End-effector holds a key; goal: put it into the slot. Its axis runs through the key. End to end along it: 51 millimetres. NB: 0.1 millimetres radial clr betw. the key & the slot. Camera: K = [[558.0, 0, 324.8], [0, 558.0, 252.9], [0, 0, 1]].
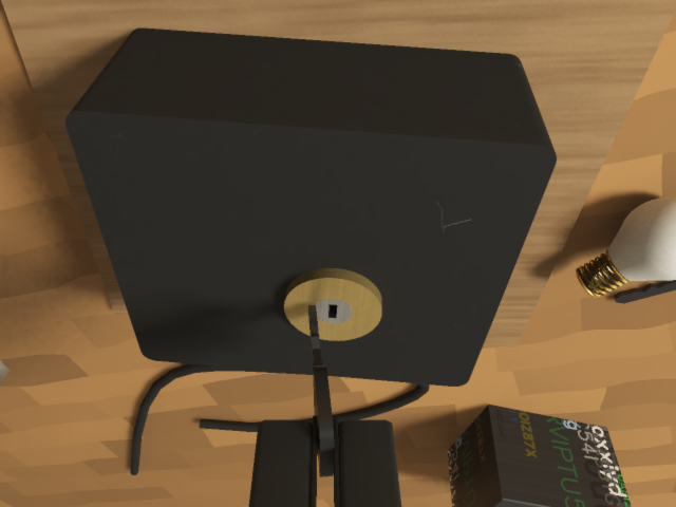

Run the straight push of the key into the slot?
No. Swing the key's tail end 9° left and 5° to the far side, pivoting on its leading end. Move the key 6.5 mm right and 1.3 mm to the far side. Then slide it straight in.
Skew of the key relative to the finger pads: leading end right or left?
left
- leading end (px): [311, 307]
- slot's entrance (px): [332, 311]
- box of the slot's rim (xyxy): [328, 304, 337, 318]
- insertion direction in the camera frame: [0.08, -0.70, 0.71]
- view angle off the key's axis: 46°
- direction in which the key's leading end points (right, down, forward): [-0.09, -0.65, 0.76]
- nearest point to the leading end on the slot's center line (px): [332, 312]
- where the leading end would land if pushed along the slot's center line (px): [312, 306]
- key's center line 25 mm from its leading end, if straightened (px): [303, 377]
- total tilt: 10°
